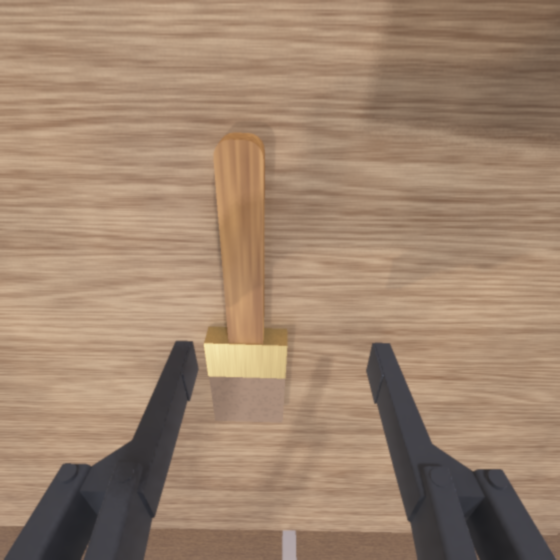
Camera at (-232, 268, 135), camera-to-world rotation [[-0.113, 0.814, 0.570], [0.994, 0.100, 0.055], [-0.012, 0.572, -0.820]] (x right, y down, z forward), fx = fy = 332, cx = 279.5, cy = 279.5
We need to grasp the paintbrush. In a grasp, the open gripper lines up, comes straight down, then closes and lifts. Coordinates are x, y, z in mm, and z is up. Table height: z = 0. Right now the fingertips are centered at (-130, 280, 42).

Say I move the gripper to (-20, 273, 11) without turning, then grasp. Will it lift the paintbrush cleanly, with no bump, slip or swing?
No.

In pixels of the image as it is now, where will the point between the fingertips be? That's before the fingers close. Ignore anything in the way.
(253, 431)

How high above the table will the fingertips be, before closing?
11 mm
